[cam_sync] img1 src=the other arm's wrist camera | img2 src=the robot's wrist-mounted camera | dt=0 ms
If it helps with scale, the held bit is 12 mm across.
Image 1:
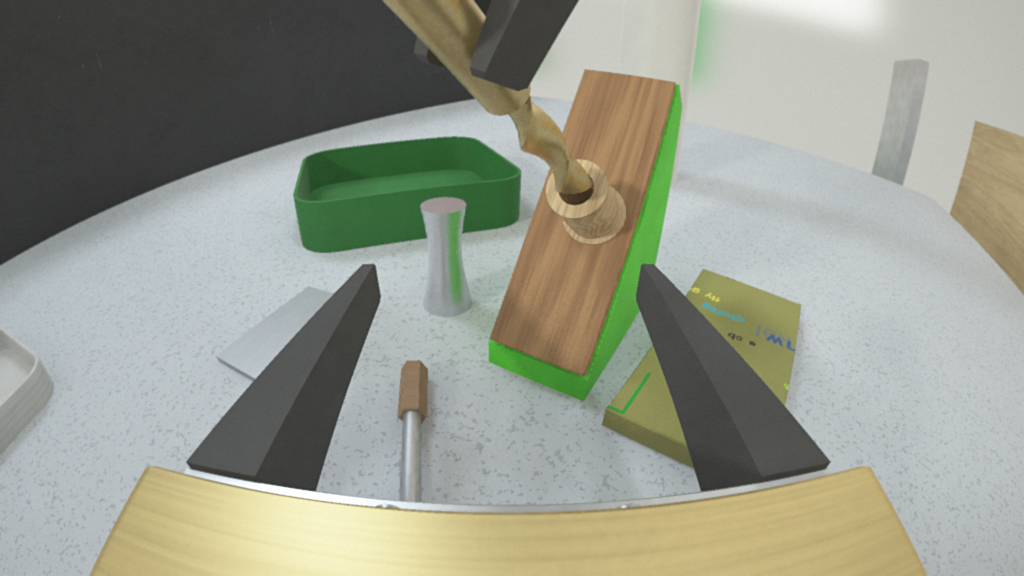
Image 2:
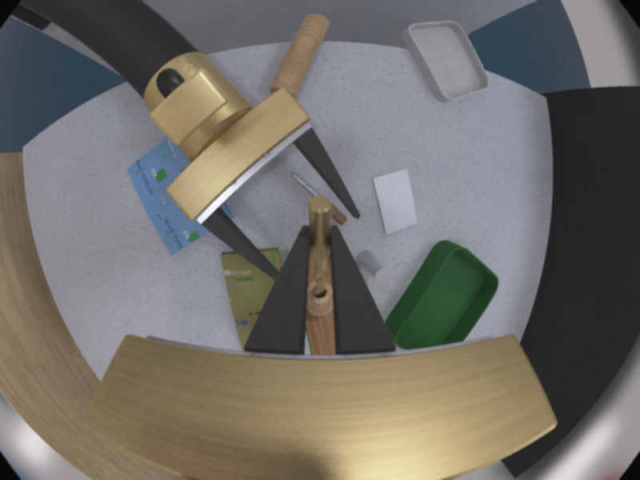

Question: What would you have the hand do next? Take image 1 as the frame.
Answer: It's lined up and straight, so push it straight in.
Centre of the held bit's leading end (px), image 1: (574, 186)
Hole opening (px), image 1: (576, 187)
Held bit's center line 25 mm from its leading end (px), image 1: (551, 153)
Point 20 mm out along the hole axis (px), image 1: (558, 163)
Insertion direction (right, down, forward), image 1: [0.40, 0.16, 0.90]
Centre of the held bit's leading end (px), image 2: (319, 290)
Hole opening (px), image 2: (319, 291)
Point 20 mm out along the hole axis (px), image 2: (319, 280)
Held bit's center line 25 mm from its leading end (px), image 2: (319, 276)
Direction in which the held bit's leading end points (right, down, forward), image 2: [0.00, 0.60, 0.80]
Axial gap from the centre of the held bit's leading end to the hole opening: 1.9 mm
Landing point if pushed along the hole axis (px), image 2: (319, 291)
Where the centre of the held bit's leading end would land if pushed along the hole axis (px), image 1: (575, 188)
